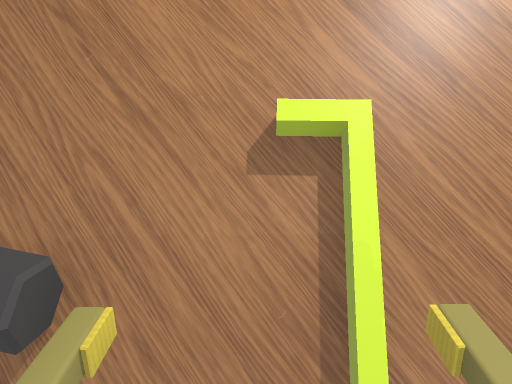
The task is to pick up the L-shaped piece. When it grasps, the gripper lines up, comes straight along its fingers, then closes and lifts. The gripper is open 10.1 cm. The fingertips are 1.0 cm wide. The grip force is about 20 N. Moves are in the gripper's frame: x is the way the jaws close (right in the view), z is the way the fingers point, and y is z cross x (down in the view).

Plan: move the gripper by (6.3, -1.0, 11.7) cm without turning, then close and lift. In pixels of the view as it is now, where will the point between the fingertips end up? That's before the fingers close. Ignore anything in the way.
(372, 182)

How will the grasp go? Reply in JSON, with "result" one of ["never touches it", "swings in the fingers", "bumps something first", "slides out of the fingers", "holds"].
{"result": "holds"}

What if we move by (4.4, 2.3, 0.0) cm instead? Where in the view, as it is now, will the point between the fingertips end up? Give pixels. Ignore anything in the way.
(399, 375)

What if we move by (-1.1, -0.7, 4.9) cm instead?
(241, 235)

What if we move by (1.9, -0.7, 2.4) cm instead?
(319, 261)

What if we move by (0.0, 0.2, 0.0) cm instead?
(269, 322)
